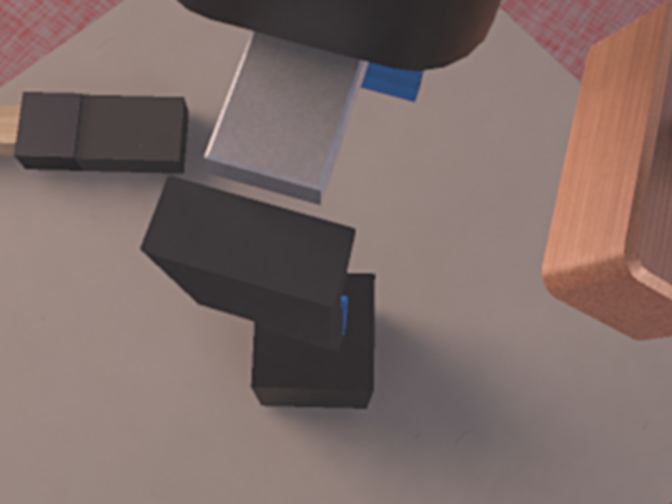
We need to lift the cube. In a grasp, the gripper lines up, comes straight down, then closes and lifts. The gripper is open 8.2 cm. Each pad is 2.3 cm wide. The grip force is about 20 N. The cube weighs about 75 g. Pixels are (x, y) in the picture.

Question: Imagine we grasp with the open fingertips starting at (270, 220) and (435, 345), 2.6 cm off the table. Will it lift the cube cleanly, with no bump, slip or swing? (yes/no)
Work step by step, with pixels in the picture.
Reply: Way in: clear.
The fingers overlap it by 1.7 cm from their tips.
They meet a corner or a slope.
That's too steep for friction to hold.
Answer: no
